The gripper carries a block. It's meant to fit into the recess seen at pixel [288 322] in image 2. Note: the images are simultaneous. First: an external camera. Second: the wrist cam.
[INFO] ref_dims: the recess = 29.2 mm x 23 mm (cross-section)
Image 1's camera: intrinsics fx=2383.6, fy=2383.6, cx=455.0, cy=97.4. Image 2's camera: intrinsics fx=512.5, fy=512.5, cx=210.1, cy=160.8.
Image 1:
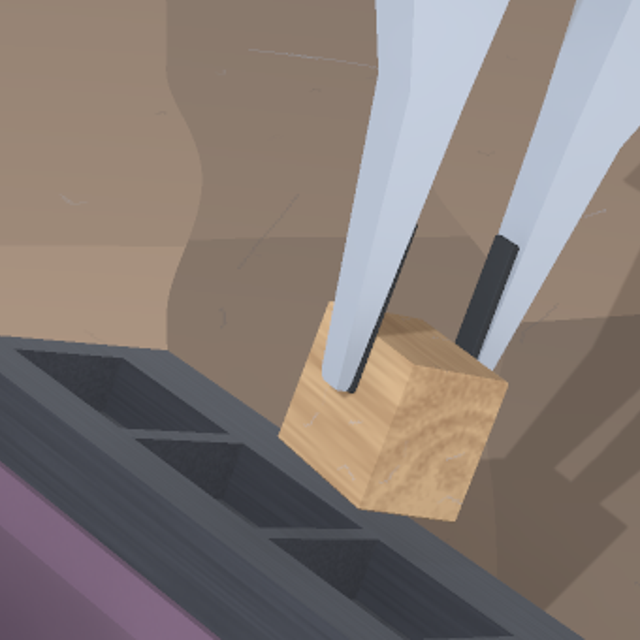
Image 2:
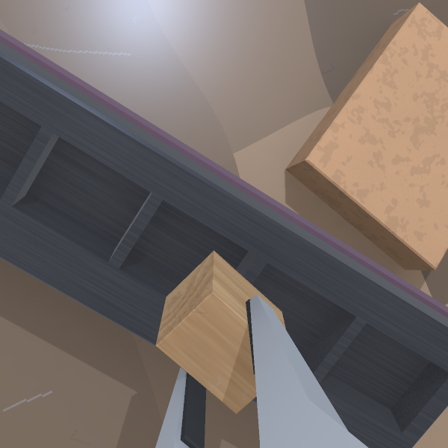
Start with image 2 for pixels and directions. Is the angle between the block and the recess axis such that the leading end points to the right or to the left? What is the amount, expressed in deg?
0°

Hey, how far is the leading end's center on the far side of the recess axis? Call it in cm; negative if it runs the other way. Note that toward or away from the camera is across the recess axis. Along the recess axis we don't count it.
-1.40

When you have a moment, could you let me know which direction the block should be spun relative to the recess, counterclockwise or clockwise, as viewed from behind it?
Counterclockwise

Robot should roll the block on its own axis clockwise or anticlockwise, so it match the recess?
anticlockwise

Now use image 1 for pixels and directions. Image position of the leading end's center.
(364, 480)

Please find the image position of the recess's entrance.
(248, 483)

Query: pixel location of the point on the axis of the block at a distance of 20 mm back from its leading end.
(414, 352)

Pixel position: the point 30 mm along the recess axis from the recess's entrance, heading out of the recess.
(316, 298)

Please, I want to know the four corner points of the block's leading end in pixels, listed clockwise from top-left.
(277, 437), (371, 452), (454, 523), (357, 509)

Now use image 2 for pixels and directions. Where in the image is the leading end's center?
(224, 303)

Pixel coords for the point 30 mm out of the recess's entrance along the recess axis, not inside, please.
(307, 395)

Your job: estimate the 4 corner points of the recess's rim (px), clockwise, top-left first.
(267, 262), (356, 316), (308, 379), (221, 328)

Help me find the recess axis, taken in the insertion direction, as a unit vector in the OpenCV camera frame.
[0.01, -0.22, 0.98]

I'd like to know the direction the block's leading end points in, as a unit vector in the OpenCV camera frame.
[0.02, -0.22, 0.98]

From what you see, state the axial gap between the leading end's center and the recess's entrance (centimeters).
1.09 cm

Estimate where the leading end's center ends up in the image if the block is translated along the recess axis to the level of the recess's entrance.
(223, 284)

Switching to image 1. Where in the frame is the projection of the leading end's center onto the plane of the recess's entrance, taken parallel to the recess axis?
(338, 549)
